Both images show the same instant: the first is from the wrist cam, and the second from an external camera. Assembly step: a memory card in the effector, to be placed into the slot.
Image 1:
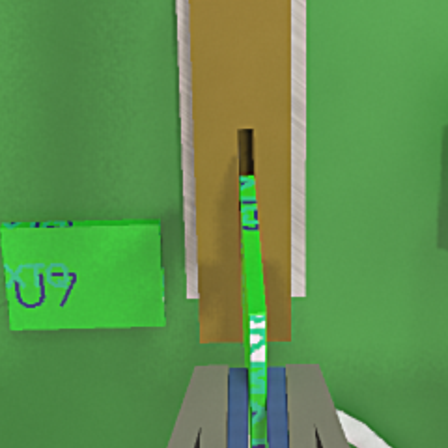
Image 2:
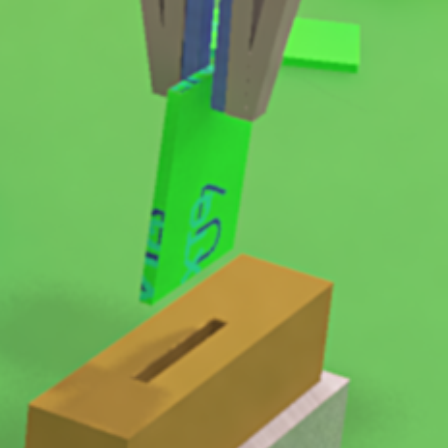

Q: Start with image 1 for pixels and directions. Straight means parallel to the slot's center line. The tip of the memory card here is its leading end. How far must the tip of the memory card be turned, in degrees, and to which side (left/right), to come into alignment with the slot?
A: 2 degrees, right
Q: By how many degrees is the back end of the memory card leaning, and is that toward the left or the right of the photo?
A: 2°, toward the right.
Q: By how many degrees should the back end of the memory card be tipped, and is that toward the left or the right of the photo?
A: 2°, toward the left.
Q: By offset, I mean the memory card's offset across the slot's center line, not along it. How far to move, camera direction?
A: 1 mm toward the camera.
